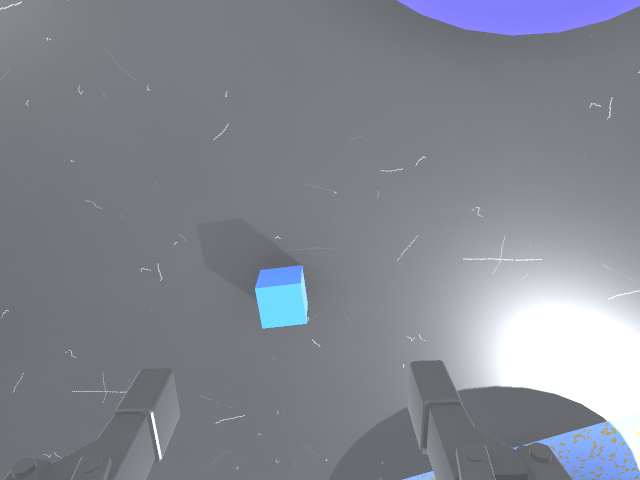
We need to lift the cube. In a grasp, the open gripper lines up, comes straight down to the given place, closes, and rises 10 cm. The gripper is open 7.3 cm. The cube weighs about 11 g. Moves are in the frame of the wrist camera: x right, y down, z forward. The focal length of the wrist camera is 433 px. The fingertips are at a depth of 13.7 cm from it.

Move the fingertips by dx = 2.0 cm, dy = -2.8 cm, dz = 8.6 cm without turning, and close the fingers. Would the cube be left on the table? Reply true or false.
true
